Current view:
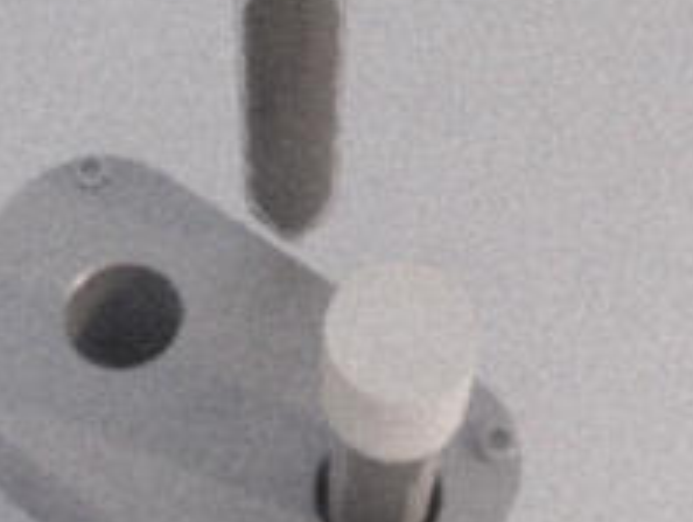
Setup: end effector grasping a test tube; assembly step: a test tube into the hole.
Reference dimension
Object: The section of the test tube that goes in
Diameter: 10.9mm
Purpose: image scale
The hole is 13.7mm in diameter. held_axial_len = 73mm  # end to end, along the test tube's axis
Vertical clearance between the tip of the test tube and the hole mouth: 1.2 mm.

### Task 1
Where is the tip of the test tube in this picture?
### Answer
[291, 234]

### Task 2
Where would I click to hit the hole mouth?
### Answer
[122, 313]

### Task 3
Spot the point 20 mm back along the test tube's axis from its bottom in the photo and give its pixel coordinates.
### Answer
[291, 139]

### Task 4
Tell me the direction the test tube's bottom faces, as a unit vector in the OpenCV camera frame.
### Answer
[0.00, 0.51, 0.86]

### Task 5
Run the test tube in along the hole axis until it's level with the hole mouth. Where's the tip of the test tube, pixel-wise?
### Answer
[291, 239]

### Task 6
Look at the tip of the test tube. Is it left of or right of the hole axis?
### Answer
right

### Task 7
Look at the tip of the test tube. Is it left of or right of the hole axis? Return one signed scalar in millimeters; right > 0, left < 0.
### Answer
+20.8

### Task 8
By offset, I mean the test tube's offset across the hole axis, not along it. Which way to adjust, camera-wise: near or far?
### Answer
Near.

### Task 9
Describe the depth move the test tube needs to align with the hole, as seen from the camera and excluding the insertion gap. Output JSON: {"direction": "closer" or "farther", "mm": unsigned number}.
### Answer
{"direction": "closer", "mm": 7.2}
